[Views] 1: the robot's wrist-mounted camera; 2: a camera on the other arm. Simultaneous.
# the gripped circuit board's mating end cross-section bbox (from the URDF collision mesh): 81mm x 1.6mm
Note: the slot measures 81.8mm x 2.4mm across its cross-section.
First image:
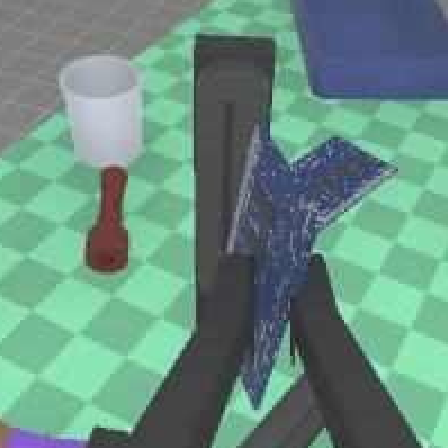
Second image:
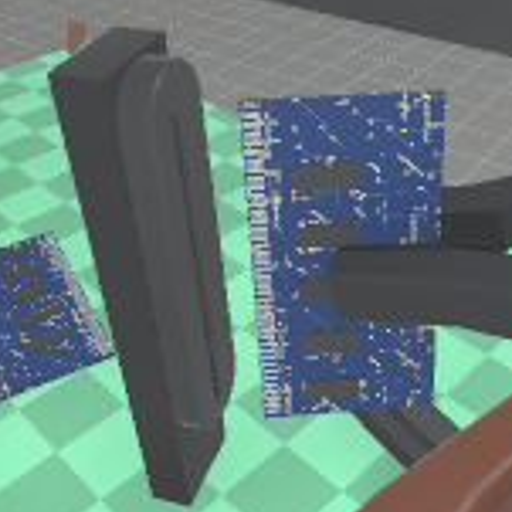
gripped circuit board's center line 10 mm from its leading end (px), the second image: (297, 271)
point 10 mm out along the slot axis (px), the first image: (224, 226)
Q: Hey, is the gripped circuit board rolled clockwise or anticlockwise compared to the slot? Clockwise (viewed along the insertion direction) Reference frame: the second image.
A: clockwise
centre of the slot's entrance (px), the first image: (225, 206)
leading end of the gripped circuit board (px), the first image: (233, 227)
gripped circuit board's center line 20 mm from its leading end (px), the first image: (256, 271)
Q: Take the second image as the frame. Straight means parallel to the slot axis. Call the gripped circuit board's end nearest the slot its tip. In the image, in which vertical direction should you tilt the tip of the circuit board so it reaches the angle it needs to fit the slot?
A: Up
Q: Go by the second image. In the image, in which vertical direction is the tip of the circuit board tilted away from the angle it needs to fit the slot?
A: Down
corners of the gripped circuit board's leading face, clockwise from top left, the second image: (239, 108), (263, 407), (263, 412), (239, 110)
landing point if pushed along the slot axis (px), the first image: (234, 203)
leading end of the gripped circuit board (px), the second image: (252, 274)
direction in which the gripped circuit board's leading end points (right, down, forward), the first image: [-0.38, -0.64, 0.67]
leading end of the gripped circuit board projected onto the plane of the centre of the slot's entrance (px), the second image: (205, 266)
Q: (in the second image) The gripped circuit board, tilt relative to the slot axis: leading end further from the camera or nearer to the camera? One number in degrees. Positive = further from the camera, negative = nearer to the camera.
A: -17
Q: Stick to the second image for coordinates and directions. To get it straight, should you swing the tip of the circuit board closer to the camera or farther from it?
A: farther
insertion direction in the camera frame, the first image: [-0.01, -0.66, 0.75]
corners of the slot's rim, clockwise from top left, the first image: (224, 105), (232, 105), (226, 286), (220, 286)
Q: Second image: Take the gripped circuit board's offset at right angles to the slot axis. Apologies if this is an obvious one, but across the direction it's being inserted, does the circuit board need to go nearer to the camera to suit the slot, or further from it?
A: nearer
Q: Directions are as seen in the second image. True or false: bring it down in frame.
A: True
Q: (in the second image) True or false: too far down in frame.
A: False
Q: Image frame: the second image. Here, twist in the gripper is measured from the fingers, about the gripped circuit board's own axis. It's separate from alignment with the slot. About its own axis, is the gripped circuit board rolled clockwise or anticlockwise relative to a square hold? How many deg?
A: 13° clockwise
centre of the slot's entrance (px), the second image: (200, 277)
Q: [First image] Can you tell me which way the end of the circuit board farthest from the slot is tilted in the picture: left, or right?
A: Right
